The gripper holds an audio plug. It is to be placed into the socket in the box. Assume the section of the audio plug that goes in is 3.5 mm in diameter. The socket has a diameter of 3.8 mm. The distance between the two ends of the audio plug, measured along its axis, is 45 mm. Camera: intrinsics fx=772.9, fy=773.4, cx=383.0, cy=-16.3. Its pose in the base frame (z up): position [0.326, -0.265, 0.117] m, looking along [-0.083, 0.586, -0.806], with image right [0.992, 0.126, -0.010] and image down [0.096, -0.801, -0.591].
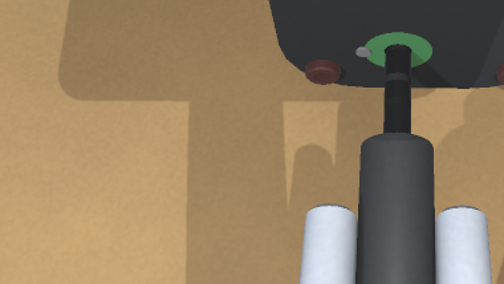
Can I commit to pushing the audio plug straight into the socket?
Yes. It's lined up and straight, so guide it straight in.

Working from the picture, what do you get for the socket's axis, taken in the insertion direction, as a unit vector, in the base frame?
[-0.11, 0.99, 0.00]

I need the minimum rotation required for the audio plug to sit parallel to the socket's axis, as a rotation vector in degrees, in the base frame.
[0, 0, 0]
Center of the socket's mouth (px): [398, 51]
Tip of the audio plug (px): [398, 51]
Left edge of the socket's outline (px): [384, 51]
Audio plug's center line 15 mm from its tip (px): [397, 155]
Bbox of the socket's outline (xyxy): [384, 43, 412, 58]
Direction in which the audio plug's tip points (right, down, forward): [0.02, -0.81, 0.59]

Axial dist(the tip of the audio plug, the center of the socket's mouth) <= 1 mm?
Yes
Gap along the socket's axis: 0 mm
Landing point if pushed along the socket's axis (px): [398, 50]
